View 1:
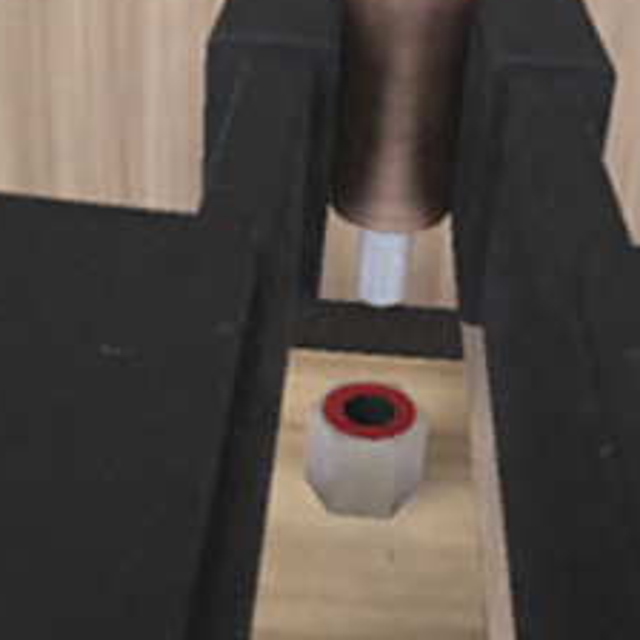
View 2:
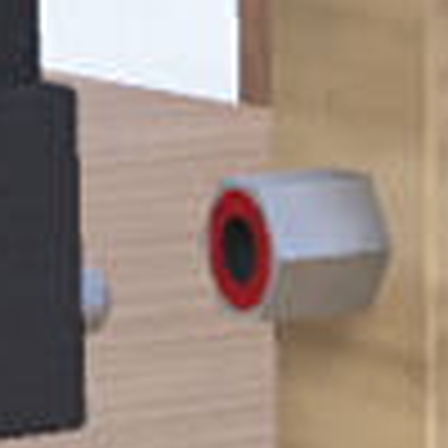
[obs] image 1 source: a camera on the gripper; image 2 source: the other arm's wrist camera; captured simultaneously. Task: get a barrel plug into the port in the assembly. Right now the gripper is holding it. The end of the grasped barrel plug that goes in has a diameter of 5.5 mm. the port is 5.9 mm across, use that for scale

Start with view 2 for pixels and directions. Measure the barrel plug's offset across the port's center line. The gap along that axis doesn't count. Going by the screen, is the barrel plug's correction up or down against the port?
The correction is up on the screen.
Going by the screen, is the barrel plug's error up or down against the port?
The error is down on the screen.
